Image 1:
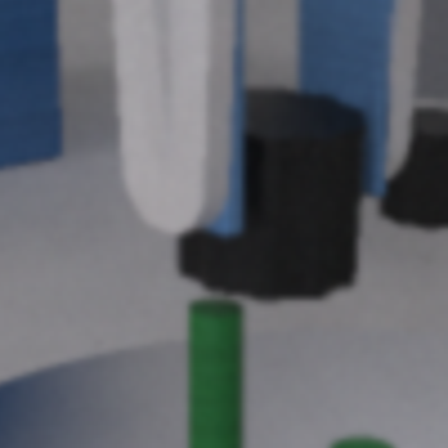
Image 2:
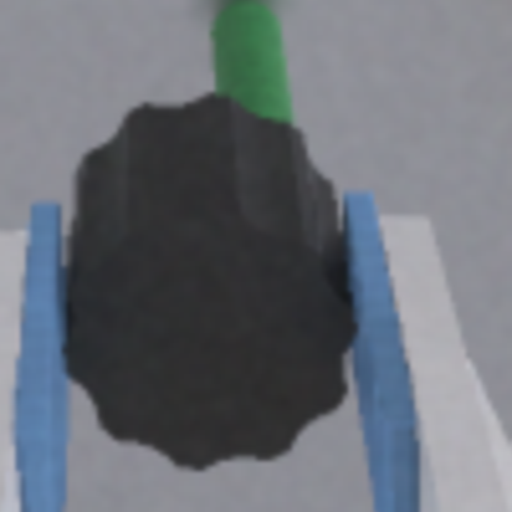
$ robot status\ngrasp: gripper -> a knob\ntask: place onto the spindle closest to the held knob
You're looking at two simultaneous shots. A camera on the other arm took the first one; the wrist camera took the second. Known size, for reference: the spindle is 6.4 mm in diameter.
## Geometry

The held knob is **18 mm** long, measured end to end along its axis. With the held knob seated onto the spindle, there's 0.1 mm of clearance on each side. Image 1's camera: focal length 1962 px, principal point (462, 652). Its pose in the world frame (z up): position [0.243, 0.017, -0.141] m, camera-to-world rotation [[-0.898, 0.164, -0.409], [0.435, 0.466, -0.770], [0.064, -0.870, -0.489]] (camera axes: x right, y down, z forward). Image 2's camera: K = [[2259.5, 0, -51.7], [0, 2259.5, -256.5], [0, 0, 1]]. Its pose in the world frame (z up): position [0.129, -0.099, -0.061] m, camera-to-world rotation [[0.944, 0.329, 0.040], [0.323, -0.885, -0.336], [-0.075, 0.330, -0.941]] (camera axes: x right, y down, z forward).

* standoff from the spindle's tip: 4.1 mm
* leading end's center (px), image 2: (201, 214)
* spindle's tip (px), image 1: (216, 307)
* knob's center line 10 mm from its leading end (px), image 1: (271, 182)
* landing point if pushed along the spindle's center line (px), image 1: (267, 304)
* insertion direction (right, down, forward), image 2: [0.07, -0.33, 0.94]
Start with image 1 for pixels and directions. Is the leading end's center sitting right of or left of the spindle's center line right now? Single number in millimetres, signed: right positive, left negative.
5.7
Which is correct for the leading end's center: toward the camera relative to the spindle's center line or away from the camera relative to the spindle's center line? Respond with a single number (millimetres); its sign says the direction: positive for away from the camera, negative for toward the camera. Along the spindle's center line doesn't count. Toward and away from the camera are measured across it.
1.3
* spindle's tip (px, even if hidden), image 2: (266, 219)
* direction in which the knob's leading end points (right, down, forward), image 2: [0.08, -0.30, 0.95]
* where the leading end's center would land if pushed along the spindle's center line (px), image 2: (200, 186)
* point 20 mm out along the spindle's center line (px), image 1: (216, 128)
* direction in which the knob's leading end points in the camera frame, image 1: [-0.09, 0.86, 0.50]
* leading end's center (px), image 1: (268, 269)
